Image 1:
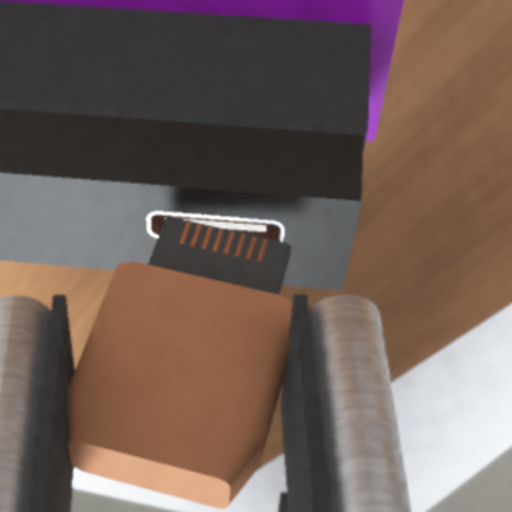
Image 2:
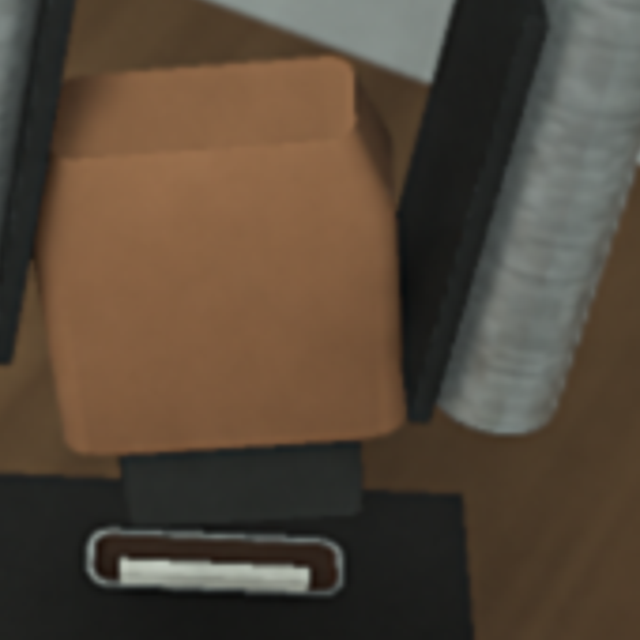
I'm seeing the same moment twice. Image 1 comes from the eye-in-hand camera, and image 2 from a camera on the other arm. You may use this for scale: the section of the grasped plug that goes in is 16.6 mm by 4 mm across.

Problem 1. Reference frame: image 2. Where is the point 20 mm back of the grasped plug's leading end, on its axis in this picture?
(221, 288)
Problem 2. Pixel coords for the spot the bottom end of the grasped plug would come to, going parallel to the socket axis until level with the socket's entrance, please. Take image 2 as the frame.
(241, 535)
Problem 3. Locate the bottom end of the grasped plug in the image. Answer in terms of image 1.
(227, 237)
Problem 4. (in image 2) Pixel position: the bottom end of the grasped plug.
(245, 503)
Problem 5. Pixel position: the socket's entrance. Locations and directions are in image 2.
(215, 562)
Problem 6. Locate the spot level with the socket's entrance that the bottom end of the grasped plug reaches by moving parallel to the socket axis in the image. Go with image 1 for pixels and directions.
(229, 217)
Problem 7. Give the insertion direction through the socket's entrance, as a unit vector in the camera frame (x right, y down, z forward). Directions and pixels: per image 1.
[0.13, -0.85, 0.51]
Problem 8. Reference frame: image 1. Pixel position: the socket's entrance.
(215, 229)
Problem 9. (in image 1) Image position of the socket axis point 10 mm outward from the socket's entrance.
(207, 291)
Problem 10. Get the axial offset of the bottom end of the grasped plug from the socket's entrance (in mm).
3.3
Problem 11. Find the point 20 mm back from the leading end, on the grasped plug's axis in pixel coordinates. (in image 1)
(184, 367)
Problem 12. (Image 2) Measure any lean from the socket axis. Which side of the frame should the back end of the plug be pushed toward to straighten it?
Right
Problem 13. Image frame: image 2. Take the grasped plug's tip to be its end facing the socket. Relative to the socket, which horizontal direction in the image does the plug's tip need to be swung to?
Left
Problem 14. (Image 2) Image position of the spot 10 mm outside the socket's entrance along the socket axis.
(227, 461)
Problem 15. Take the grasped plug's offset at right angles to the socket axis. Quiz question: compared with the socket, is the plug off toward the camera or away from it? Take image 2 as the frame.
Away from it
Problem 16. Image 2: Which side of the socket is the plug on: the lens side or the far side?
the far side
